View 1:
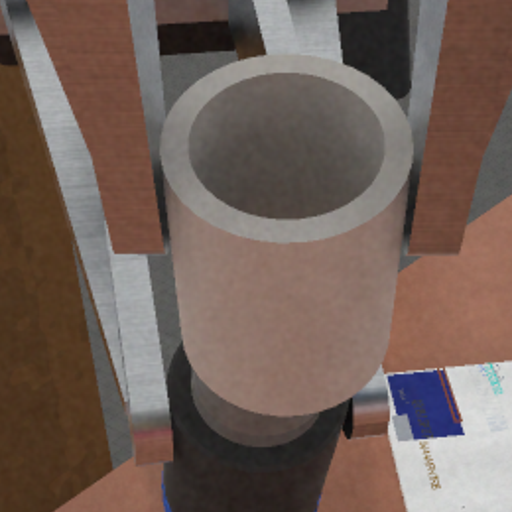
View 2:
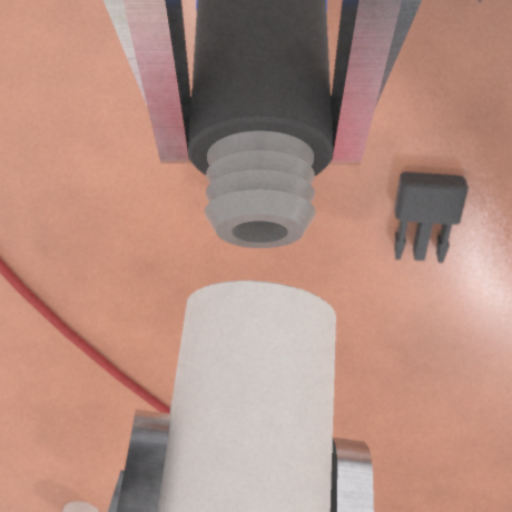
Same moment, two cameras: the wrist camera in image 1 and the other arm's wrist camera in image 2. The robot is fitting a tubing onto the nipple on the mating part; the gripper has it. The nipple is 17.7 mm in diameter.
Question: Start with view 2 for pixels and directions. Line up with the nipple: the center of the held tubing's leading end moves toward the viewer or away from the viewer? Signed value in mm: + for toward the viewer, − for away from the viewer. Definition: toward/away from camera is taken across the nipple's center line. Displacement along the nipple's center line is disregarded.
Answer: 5.1
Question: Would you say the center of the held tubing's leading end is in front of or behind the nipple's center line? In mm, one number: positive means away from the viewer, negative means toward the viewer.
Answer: 5.1
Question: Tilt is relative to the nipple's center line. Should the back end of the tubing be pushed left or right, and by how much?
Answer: Right, 5°
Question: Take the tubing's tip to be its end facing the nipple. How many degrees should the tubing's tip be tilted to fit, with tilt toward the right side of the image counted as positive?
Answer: -5°
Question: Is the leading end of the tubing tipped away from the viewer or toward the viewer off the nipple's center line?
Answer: Away
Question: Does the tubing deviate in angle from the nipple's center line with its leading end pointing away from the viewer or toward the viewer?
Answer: Away
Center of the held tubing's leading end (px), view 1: (285, 326)
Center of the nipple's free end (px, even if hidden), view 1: (267, 335)
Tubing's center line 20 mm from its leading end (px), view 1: (286, 213)
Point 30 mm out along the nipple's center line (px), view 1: (292, 191)
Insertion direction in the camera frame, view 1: [-0.09, 0.53, 0.85]
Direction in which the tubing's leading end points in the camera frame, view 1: [0.00, 0.59, 0.81]
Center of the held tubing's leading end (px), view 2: (260, 310)
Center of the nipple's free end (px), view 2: (259, 232)
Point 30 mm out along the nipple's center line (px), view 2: (258, 434)
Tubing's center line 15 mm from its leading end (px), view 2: (252, 408)
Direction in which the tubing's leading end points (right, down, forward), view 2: [0.10, -0.84, 0.53]
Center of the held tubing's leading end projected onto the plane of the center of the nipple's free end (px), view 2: (261, 244)
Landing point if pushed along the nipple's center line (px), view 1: (276, 372)
